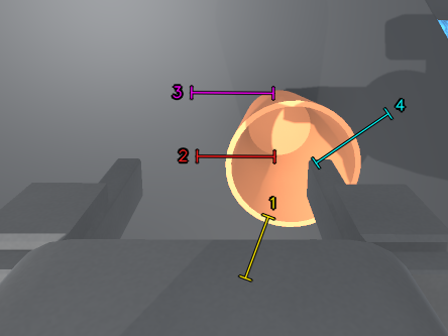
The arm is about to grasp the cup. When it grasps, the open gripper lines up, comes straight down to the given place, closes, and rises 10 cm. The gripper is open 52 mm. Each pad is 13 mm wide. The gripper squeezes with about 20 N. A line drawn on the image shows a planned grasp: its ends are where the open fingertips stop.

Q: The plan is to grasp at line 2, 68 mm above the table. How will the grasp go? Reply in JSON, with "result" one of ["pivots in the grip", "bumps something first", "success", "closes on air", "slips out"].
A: {"result": "success"}
